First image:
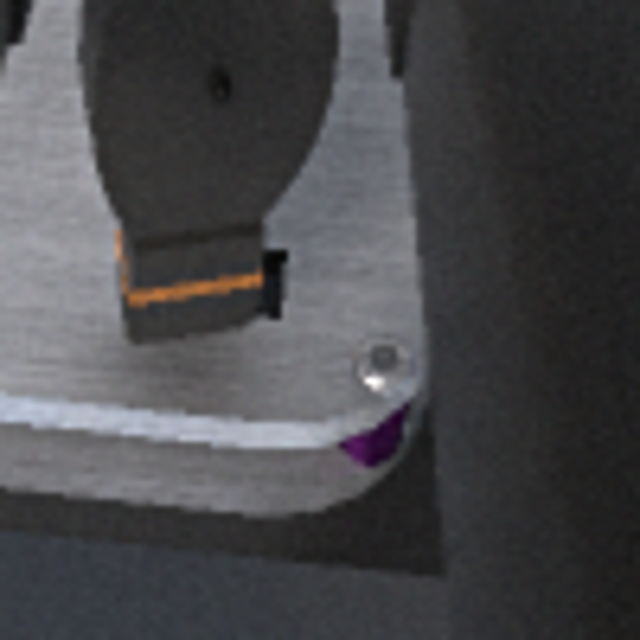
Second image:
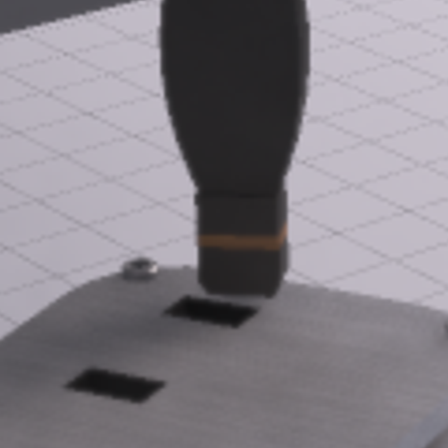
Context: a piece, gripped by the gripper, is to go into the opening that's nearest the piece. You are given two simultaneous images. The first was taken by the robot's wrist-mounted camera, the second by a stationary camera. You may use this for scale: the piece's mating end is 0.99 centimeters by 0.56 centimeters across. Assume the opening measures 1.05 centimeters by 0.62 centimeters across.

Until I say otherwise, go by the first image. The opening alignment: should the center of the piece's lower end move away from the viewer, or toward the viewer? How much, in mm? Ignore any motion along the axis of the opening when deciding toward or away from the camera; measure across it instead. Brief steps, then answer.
The first image: lower end at (183, 310), opening at (218, 277)
The second image: lower end at (244, 289), opening at (210, 311)
Let g be the gap along the axis, d the offset away from the first image's camera, and s the offset to the right in the first image
s ≈ -2.4 mm
In the first image it looks -2.6 mm out along the axis: 0.54 g + 0.84 d + 0.01 s = -2.6
In the second image it looks 2.5 mm out along the axis: 0.92 g - 0.35 d + 0.19 s = 2.5
Solving: g = 1.6 mm, d = -4.1 mm
So: Away, 4.1 mm
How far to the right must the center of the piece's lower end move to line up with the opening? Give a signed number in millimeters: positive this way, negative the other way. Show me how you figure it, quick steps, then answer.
Lower end at (183, 310), opening at (218, 277)
Gap along the axis ≈ 1.6 mm
Pushed straight in, it lands at (182, 322)
Its miss has a component of 31.1 px to the left
Scale that way ≈ 12.88 px/mm
Offset = 31.1 / 12.88 = 2.4 mm
So: 2.4
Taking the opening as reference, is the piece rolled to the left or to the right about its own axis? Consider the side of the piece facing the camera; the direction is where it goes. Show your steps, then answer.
Across its lower end, its midline runs from (131, 318) to (235, 302)
Matched to the opening, that would run from (131, 304) to (235, 316)
So it's rolled about 17° to the right
So: Right
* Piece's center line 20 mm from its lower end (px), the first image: (198, 151)
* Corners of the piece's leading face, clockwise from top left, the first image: (126, 292), (229, 276), (241, 328), (136, 345)
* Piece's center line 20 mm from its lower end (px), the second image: (238, 131)
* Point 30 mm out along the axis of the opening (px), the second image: (201, 72)
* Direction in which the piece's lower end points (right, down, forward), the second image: [0.02, 0.95, 0.32]
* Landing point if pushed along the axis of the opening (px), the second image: (245, 301)
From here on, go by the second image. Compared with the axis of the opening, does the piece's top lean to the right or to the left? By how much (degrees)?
0 degrees
